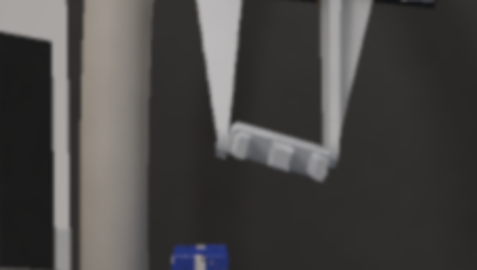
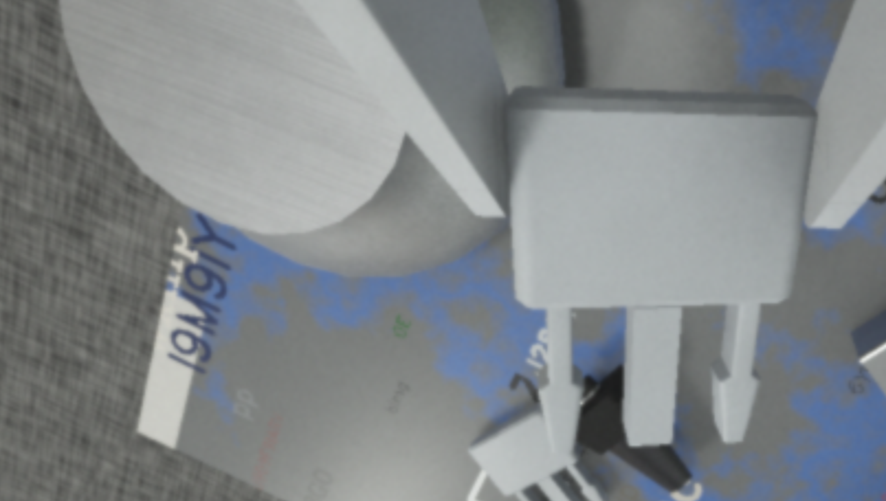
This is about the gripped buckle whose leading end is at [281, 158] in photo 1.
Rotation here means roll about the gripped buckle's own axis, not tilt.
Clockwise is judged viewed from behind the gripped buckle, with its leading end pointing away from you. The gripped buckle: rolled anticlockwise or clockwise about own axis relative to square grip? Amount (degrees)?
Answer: Anticlockwise, 11°

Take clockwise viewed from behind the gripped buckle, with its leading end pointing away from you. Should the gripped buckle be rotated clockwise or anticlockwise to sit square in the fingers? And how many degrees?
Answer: Clockwise, 11°

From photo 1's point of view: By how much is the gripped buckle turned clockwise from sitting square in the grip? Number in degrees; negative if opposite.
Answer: 11

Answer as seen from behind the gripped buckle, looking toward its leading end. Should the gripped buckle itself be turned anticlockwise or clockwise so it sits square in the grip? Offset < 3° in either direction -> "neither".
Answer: Clockwise
